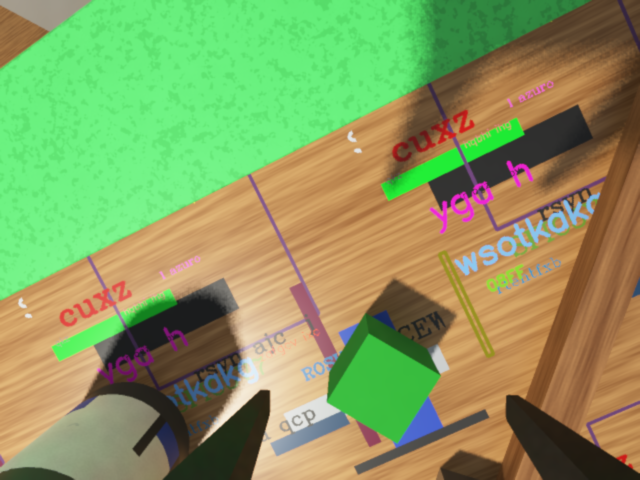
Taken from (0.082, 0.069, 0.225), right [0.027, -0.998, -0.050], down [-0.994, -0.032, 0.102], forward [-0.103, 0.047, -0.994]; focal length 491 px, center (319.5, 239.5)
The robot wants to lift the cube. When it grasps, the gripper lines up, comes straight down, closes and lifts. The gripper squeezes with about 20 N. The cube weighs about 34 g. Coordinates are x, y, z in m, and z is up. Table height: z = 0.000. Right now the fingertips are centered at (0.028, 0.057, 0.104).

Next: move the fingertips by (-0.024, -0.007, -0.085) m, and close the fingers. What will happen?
It's held firmly, and lifts cleanly.

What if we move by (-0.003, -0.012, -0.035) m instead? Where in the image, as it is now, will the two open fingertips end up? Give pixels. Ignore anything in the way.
(323, 365) and (508, 368)

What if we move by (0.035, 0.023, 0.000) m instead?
(183, 263) and (421, 265)

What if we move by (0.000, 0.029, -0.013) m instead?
(175, 376) and (385, 380)

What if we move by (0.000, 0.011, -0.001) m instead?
(229, 397) and (461, 401)
